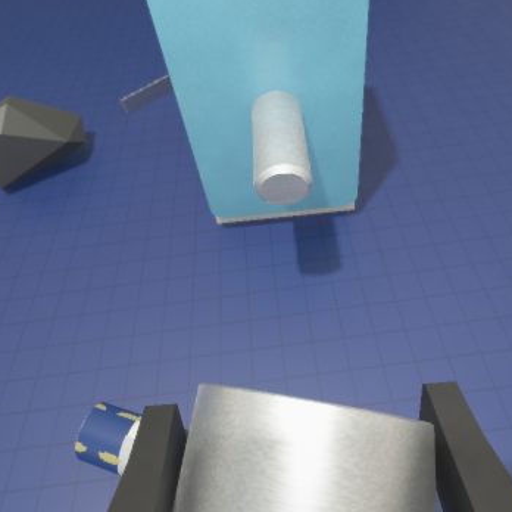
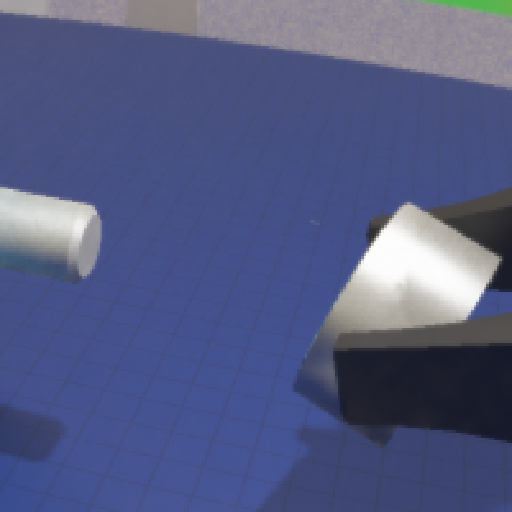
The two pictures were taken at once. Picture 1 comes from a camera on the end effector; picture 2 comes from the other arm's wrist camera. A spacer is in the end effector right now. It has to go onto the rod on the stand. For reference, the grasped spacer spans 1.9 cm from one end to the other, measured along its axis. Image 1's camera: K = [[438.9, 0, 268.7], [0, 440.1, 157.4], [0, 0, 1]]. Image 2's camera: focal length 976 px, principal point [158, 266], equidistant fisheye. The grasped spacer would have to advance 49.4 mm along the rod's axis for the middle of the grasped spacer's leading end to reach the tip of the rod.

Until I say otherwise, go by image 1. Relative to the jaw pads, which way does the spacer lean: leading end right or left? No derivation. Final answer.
Right
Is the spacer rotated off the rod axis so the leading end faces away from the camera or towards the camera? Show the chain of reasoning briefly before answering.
If it were straight, the spacer would be seen about 73° from end-on
It's seen about 89° from end-on
Its tail end leans 89 - 73 = 16° away from the camera, so its leading end points towards the camera
Answer: Towards
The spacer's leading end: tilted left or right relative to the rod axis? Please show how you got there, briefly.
Leading end at [312, 403]
10 mm back along its center line: [305, 474]
If it were straight, that would be at [319, 474]
The difference has a component of 14.4 px left
At about 6.34 px/mm, that's 14.4 / 6.34 = 2.3 mm
Its tail end leans asin(2.3 / 10) = 13° that way, so its leading end points right
Answer: Right
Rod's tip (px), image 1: [283, 189]
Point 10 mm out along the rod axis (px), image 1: [287, 221]
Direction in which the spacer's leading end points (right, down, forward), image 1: [0.16, -0.86, 0.49]
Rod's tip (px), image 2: [90, 246]
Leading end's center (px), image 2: [352, 297]
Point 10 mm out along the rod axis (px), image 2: [140, 256]
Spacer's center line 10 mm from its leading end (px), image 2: [399, 327]
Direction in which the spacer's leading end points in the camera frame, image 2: [-0.81, -0.52, 0.28]
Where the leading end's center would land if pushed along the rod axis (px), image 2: [92, 243]
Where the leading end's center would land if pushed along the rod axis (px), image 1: [288, 189]
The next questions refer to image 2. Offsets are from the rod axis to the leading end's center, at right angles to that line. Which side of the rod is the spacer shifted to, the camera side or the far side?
The far side, 1.0 mm.
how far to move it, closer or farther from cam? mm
closer, 1.0 mm
